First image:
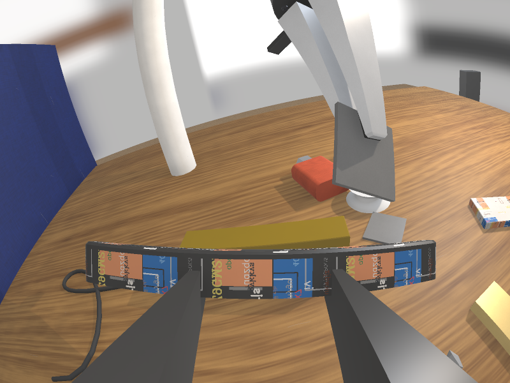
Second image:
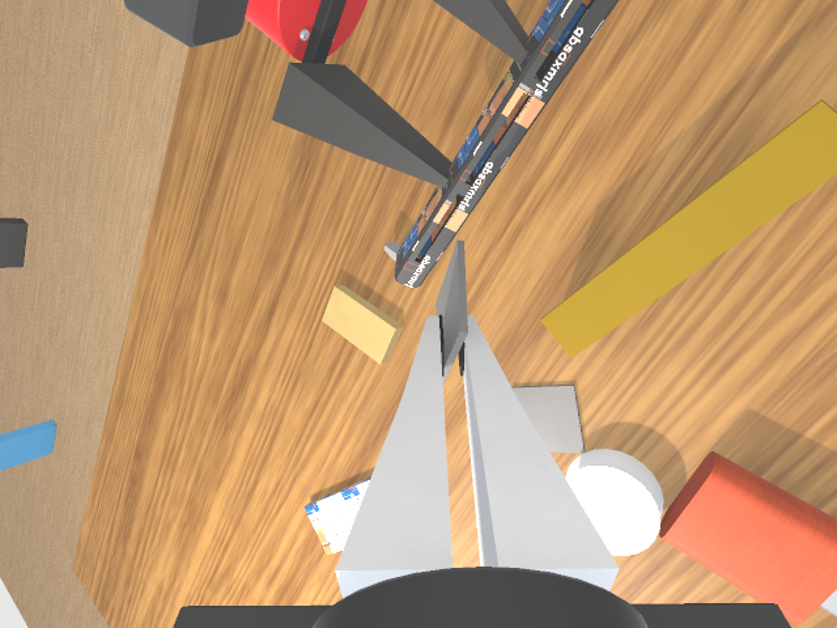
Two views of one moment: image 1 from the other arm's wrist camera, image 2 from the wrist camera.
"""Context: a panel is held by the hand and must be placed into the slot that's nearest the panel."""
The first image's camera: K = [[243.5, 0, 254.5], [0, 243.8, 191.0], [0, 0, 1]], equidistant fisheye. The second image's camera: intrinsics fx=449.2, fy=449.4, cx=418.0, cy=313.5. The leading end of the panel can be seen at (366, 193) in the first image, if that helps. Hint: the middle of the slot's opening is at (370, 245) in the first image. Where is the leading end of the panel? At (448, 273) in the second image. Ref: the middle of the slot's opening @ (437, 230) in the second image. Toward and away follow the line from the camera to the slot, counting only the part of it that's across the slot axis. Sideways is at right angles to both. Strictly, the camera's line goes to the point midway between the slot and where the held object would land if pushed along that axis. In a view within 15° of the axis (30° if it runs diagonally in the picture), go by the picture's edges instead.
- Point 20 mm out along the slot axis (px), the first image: (368, 203)
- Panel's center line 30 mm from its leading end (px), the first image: (366, 140)
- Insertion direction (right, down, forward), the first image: [0.00, 0.98, -0.18]
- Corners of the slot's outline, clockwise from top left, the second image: (457, 193), (464, 196), (420, 263), (414, 260)
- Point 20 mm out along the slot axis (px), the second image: (438, 255)
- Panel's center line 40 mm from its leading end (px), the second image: (449, 349)
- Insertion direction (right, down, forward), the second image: [0.02, -0.69, 0.73]
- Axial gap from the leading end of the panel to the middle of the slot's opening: 25.9 mm
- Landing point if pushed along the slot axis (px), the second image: (447, 240)
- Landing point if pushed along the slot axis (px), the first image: (369, 245)
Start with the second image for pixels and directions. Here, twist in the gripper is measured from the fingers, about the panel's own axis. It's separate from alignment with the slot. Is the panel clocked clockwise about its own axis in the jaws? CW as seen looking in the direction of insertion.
Yes
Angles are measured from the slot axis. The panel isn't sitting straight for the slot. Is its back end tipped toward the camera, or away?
Away
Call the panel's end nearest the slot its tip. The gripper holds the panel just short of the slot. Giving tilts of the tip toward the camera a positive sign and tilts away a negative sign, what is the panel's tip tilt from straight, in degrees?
+10°
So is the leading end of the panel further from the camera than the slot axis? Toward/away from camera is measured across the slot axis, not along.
Yes
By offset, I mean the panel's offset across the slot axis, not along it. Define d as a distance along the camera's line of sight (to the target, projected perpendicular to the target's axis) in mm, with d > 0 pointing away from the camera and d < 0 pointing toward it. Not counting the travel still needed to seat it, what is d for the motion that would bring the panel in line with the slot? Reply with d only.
-6.0
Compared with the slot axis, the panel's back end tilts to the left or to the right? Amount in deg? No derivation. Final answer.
Left, 1°
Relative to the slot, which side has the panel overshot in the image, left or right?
Right
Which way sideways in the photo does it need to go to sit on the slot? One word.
left
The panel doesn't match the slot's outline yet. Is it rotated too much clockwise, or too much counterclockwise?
It's rotated too much counterclockwise.
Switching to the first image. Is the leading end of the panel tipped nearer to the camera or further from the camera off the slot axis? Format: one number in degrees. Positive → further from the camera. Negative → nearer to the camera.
-8
